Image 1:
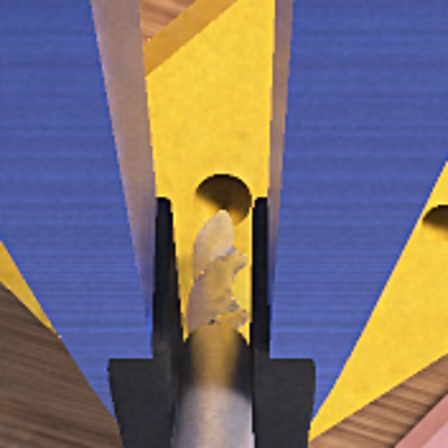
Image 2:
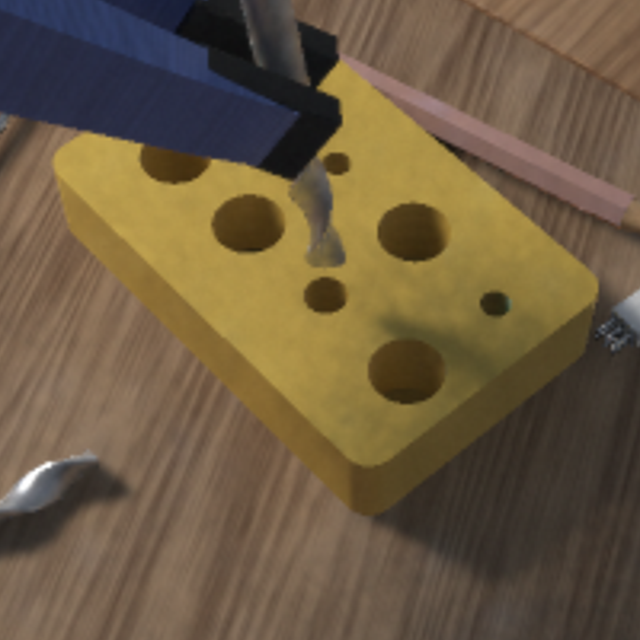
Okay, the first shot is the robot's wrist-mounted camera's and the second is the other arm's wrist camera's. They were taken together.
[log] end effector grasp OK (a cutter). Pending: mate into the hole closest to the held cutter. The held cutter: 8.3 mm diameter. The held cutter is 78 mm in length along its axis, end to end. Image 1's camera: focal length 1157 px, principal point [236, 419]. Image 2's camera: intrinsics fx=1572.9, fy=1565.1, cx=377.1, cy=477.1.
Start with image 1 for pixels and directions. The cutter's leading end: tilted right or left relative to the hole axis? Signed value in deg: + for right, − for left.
0
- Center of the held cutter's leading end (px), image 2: [326, 261]
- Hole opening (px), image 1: [222, 201]
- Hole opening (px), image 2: [325, 295]
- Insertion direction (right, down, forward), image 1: [0.01, -0.57, 0.82]
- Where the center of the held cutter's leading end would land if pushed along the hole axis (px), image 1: [222, 202]
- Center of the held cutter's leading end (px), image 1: [220, 236]
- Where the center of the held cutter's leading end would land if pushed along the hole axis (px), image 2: [327, 295]
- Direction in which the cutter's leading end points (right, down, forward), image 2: [0.11, 0.48, 0.87]

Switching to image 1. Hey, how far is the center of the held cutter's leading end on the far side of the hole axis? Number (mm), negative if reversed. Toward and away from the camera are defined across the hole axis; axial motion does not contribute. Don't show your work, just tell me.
0.3

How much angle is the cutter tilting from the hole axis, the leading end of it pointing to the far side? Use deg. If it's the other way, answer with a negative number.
7
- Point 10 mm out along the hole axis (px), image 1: [221, 228]

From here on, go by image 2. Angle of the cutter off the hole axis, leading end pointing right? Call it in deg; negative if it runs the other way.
7

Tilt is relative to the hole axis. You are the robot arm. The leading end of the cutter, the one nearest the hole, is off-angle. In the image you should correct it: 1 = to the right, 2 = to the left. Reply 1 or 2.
2
